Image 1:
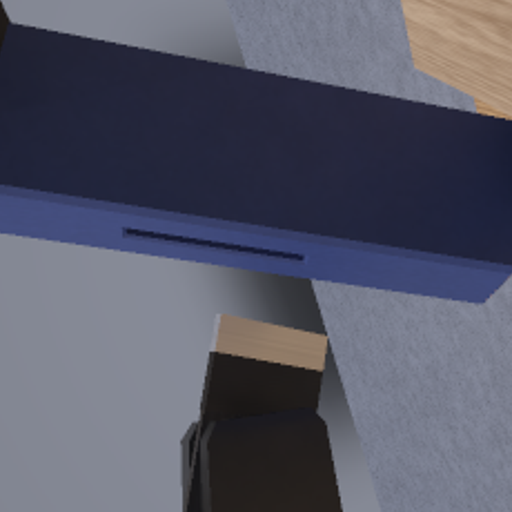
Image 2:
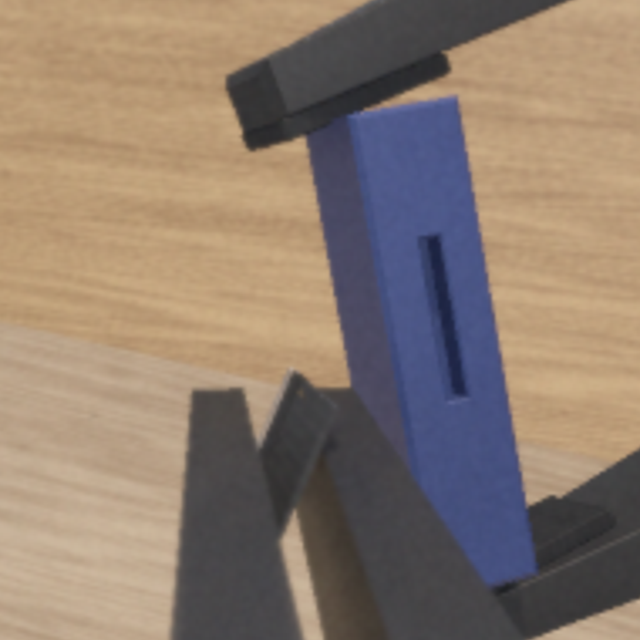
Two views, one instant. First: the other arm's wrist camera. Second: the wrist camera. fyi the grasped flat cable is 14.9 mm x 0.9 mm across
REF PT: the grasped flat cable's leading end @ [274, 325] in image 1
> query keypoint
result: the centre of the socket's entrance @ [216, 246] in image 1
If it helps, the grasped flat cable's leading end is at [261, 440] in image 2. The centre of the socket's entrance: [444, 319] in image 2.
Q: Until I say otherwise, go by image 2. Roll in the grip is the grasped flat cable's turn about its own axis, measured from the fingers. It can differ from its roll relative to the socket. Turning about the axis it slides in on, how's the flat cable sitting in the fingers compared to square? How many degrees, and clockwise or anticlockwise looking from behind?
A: 23.4 degrees clockwise

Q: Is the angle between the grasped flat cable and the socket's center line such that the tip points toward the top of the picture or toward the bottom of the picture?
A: up

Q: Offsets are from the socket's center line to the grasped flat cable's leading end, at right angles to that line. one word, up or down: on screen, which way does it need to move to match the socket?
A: up

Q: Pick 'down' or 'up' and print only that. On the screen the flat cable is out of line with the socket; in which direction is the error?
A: down

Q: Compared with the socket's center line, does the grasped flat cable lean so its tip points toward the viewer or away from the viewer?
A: away

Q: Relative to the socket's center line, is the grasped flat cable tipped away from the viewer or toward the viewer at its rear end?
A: toward

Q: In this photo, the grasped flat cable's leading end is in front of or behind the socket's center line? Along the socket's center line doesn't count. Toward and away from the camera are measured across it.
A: in front

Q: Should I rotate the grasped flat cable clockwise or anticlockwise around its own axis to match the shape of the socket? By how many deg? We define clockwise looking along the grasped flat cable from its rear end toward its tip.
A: 34.1 degrees anticlockwise

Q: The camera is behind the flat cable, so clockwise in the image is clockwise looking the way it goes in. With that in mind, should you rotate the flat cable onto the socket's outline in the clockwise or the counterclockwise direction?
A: Rotate it in the counterclockwise direction.
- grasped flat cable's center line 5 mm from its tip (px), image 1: [267, 370]
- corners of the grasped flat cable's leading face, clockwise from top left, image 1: [216, 313], [221, 313], [328, 336], [323, 336]
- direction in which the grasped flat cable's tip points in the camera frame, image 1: [0.10, -0.96, 0.27]
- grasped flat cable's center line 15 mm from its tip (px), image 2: [277, 466]
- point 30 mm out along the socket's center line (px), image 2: [581, 331]
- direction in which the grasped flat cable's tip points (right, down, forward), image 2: [-0.10, -0.12, 0.99]
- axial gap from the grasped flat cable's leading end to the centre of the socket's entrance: 0.8 mm
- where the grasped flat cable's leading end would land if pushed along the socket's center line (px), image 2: [259, 439]
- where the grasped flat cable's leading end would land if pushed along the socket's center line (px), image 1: [275, 318]

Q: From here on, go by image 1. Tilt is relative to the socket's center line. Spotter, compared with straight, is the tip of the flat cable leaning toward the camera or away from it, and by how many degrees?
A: Toward the camera, 9.1°

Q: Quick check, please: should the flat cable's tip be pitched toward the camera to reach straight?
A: No
